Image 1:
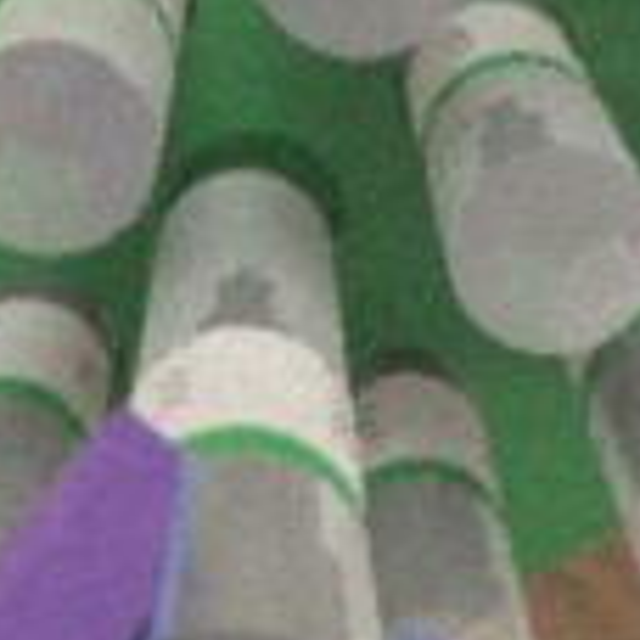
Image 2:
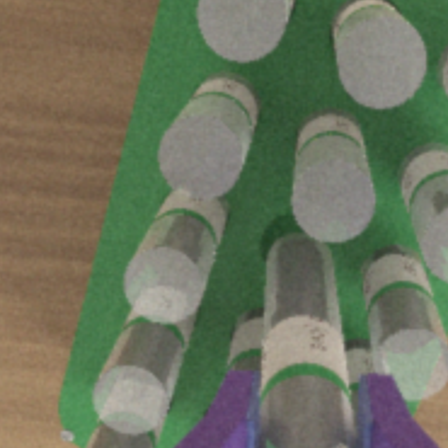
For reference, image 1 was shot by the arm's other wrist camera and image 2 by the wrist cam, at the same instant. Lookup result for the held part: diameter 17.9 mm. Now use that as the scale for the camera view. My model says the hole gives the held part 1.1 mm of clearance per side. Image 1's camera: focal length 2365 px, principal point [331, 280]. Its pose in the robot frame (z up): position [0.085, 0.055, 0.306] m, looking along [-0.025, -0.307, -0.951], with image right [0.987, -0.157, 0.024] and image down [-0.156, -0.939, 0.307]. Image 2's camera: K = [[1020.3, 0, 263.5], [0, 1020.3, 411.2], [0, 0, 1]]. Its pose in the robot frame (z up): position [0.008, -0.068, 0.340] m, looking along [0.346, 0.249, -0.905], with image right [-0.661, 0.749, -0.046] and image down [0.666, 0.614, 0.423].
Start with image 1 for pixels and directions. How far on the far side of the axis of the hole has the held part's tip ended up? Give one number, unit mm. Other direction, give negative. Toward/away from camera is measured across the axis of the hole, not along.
-0.9
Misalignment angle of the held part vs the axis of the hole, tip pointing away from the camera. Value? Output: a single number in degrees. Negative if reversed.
3
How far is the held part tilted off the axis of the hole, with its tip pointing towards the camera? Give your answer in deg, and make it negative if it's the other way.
-3
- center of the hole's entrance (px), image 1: [256, 218]
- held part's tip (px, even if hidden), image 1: [244, 253]
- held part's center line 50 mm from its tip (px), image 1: [241, 400]
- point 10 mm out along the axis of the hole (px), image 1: [256, 244]
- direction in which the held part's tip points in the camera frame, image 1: [-0.03, -0.26, 0.97]
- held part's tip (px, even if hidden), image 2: [299, 262]
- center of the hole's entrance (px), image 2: [295, 246]
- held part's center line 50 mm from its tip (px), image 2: [302, 336]
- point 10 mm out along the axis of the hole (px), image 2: [294, 256]
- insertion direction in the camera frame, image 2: [0.05, -0.42, 0.90]
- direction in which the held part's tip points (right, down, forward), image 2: [0.02, -0.46, 0.89]
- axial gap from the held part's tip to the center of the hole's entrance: 16.1 mm
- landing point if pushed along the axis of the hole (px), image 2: [300, 246]
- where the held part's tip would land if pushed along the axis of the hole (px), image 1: [245, 210]
